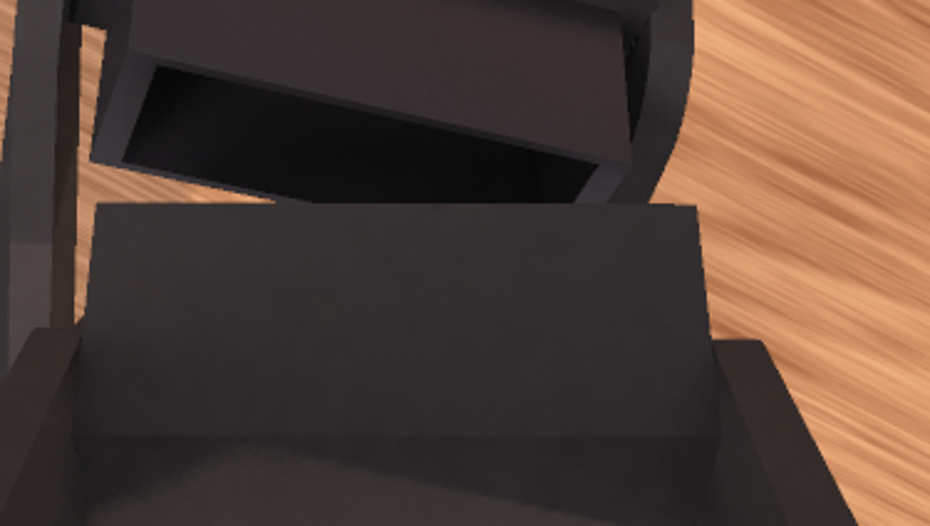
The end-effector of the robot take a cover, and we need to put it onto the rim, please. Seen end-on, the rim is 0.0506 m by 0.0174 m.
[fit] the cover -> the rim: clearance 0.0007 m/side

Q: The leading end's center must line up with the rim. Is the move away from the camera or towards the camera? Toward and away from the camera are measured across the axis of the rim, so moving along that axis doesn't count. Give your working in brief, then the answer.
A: Leading end at [395, 266], rim at [359, 163]
Gap along the axis ≈ 11.2 mm
Pushed straight on, it lands at [396, 175]
Its miss has a component of 11.2 px away from the camera
Scale that way ≈ 6.32 px/mm
Offset = 11.2 / 6.32 = 1.8 mm
=> Towards
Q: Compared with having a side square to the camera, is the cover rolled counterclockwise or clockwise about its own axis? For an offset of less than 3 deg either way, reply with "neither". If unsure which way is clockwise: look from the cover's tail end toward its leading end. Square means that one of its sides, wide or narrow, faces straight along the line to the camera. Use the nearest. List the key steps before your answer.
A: Across its leading end, its midline runs from [108, 265] to [681, 267]
Square to the camera, that would run from [109, 267] to [682, 266]
So it's rolled about 1° clockwise
=> neither
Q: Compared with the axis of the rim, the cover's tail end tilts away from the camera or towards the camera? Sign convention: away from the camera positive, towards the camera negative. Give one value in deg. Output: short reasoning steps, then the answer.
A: If it were straight, the cover would be seen about 54° from end-on
It's seen about 57° from end-on
Its tail end leans 57 - 54 = 3° away from the camera, so its leading end points towards the camera
=> 3
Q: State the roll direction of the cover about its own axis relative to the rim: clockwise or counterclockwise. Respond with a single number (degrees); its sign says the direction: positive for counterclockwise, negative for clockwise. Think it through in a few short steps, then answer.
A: Across its leading end, its midline runs from [108, 265] to [681, 267]
Matched to the rim, that would run from [113, 214] to [657, 315]
So it's rolled about 18° counterclockwise
=> 18
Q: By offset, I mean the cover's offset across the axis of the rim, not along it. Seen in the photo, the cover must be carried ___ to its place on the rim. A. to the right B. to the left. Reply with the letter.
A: B
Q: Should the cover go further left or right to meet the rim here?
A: left
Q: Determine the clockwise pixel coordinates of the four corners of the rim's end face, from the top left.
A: [127, 50], [632, 164], [564, 262], [88, 162]
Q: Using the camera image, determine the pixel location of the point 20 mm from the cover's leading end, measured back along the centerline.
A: [395, 452]
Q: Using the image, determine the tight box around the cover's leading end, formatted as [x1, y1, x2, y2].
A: [96, 200, 696, 326]
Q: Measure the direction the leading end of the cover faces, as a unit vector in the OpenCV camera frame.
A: [0.00, -0.81, 0.59]
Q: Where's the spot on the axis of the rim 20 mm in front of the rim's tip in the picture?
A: [355, 332]
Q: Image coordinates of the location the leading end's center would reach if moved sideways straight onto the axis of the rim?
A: [357, 254]
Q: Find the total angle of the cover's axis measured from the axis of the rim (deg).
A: 2 deg
